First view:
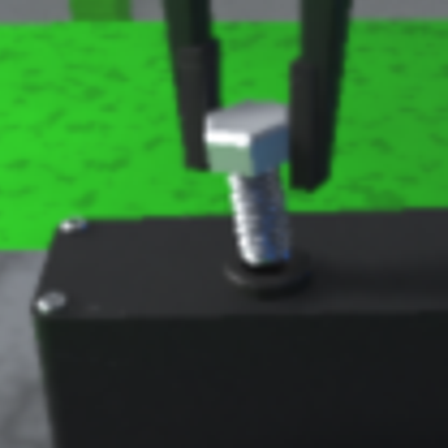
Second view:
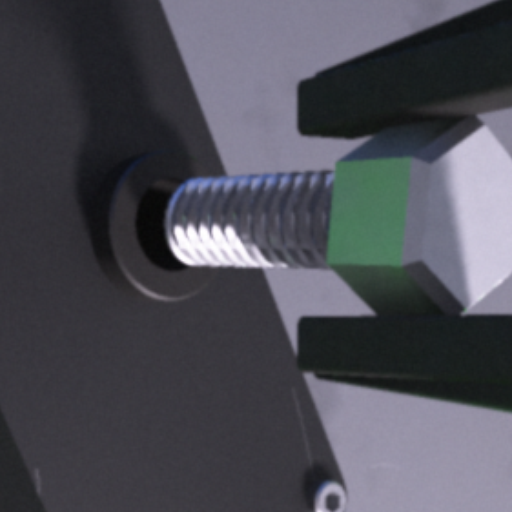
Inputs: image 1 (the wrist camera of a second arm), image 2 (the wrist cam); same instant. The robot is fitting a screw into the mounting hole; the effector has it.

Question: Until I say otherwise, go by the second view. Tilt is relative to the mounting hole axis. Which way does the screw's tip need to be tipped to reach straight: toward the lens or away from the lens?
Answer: Away from the lens, by 4°.

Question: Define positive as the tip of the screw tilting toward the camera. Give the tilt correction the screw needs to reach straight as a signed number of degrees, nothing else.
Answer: -4

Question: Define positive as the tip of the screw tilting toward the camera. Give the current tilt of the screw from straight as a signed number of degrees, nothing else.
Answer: 4

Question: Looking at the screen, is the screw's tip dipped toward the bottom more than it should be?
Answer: No
